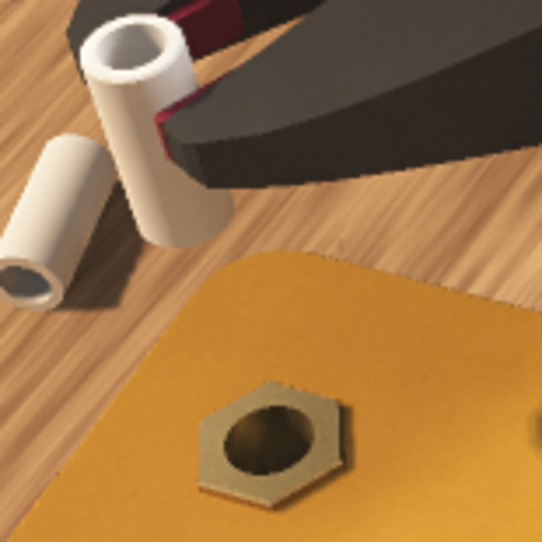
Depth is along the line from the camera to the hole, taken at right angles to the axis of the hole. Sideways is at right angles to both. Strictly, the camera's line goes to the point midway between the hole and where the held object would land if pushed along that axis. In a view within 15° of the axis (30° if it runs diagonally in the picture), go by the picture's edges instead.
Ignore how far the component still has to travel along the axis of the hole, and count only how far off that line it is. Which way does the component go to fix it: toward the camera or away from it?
Toward the camera, 2.1 mm.
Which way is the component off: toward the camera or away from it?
Away from the camera, 2.1 mm.
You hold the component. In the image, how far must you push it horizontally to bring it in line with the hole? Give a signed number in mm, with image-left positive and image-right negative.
-1.0 mm
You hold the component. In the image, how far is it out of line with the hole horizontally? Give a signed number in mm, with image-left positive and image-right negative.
+1.0 mm
